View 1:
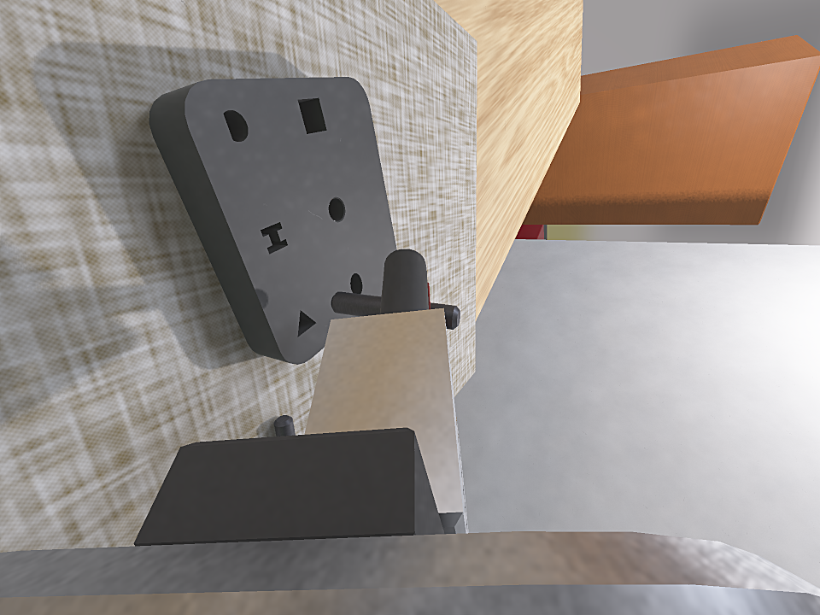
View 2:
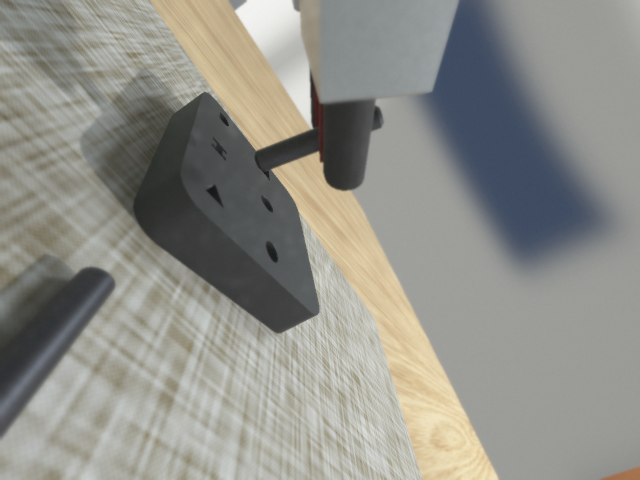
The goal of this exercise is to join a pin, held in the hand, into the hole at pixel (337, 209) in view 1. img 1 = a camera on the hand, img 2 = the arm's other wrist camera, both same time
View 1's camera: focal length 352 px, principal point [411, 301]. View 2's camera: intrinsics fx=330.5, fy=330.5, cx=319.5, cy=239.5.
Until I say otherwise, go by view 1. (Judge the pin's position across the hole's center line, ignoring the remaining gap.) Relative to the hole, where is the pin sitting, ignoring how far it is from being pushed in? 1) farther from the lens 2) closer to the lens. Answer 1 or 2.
2
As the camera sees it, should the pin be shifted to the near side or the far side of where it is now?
the far side
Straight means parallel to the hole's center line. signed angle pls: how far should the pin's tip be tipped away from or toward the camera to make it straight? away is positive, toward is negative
+11°
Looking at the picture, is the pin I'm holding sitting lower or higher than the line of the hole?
lower
